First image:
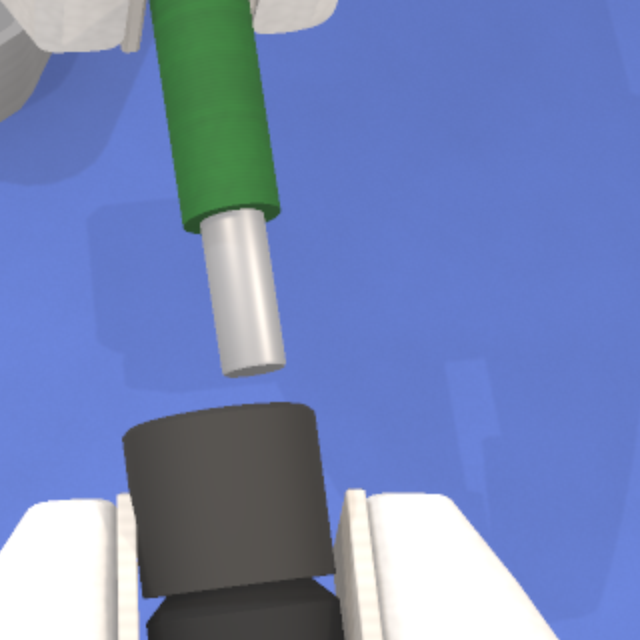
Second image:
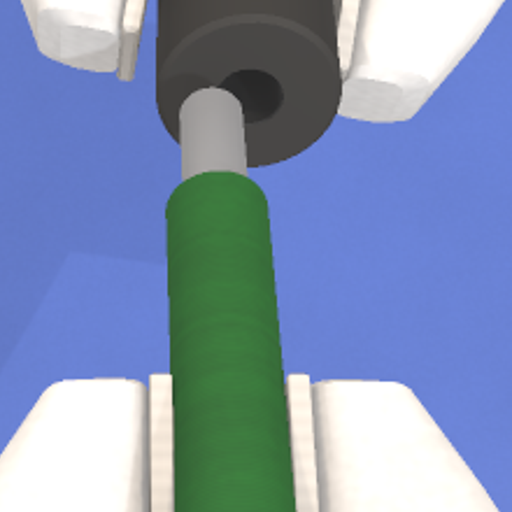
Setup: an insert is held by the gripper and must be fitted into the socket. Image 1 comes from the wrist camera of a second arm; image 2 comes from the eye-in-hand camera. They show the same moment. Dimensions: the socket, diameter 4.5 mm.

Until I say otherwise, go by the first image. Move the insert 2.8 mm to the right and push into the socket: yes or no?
No. That move goes the wrong way. Move the insert 2.8 mm to the left. Then push it straight in.
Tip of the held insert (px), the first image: (254, 370)
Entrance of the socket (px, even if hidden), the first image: (217, 420)
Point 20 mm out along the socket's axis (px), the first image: (178, 118)
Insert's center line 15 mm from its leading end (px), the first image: (220, 143)
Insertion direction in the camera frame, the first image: [0.13, 0.99, -0.01]
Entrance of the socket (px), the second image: (248, 97)
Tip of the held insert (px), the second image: (210, 112)
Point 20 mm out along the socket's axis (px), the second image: (259, 302)
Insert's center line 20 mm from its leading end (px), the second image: (223, 323)
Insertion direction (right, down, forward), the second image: [0.03, -0.78, 0.62]
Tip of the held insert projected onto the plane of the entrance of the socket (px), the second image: (210, 86)
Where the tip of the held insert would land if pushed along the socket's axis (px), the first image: (260, 413)
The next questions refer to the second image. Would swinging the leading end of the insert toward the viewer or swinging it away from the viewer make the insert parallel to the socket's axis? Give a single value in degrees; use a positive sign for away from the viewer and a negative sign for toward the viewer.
-0.1
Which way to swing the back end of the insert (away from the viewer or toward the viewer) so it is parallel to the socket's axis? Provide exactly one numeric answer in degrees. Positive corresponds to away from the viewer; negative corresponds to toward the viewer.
0.1
